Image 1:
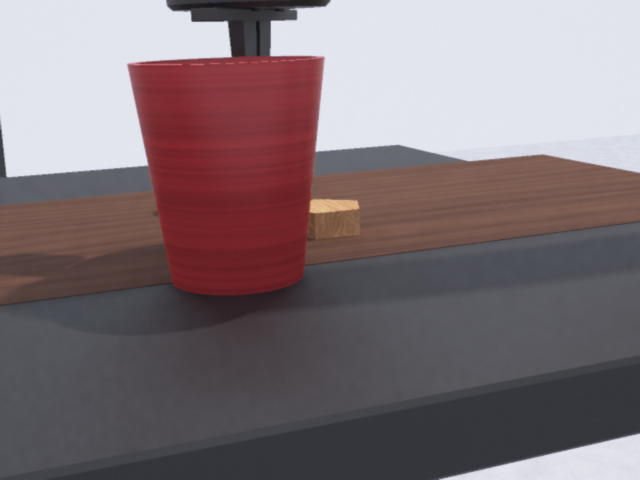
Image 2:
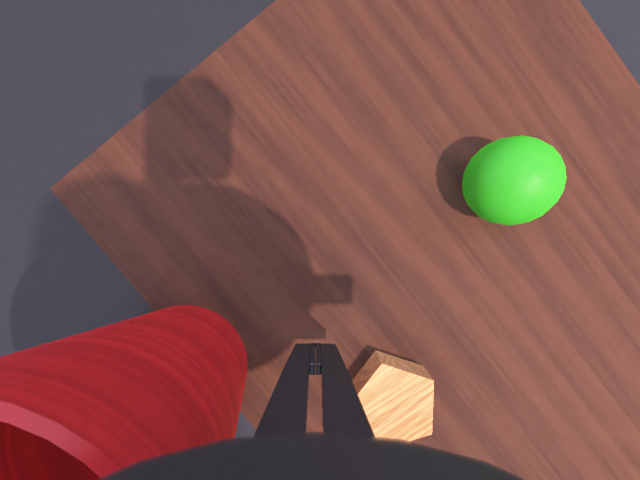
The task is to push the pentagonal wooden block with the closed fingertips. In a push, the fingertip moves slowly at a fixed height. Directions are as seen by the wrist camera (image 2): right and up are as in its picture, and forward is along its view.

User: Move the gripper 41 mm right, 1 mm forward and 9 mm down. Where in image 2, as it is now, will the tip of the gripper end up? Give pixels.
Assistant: (402, 366)

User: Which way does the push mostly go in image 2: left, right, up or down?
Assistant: right

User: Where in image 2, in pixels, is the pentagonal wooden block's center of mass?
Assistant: (391, 398)

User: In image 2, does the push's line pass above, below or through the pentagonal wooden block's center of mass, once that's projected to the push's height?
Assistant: Above it

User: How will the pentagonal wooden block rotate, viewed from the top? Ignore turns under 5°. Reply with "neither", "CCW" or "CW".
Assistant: CW
